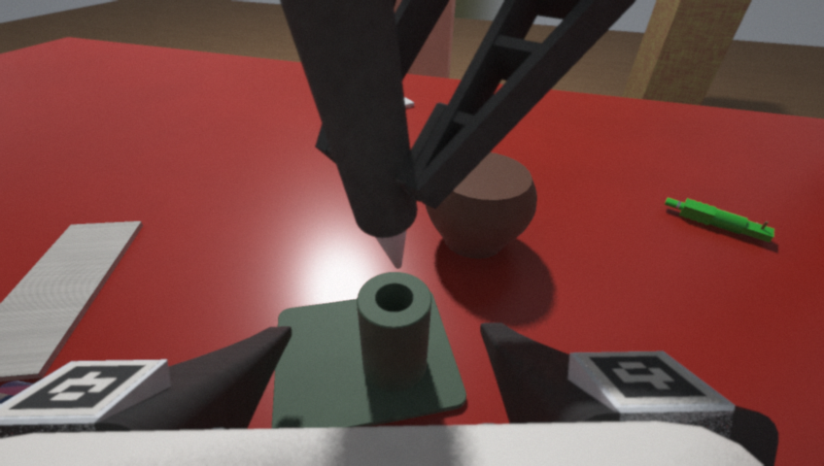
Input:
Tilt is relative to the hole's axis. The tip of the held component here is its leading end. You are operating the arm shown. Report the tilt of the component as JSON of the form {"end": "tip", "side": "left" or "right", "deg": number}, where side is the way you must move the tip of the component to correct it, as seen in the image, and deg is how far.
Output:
{"end": "tip", "side": "left", "deg": 7}

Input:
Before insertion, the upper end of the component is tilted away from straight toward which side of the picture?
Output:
Left

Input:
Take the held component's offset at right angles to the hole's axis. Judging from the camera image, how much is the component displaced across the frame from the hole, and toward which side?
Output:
1 mm toward the right

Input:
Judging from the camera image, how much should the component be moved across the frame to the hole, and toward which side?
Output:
1 mm toward the left

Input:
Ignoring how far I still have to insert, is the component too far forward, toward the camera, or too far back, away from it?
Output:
It's too far forward.

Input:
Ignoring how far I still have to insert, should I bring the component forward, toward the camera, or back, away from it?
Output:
I should bring it back.

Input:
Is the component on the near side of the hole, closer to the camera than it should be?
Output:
Yes

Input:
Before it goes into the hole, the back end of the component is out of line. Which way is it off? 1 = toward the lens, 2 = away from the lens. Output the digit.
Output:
1

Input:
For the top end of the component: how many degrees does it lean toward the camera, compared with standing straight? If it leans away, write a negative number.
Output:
+17°

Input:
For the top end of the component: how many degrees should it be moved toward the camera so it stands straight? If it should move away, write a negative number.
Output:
-17°
